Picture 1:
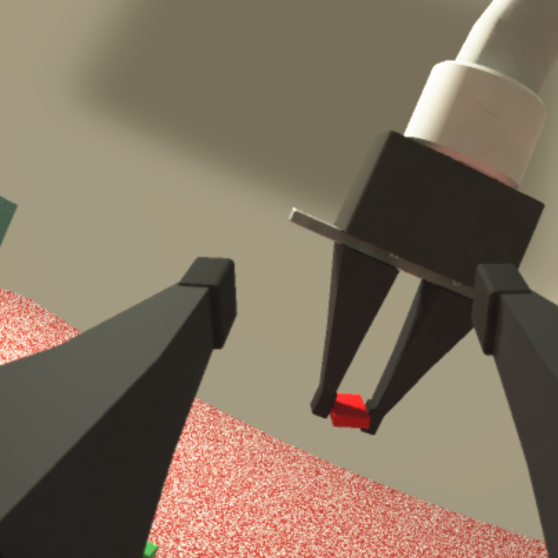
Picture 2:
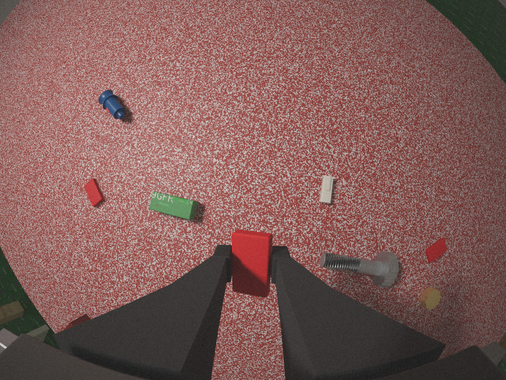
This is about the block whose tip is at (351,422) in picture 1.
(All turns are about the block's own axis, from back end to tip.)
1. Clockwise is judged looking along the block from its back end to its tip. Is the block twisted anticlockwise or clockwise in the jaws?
clockwise
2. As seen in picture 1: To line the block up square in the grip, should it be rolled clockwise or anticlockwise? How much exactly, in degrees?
clockwise, 18°
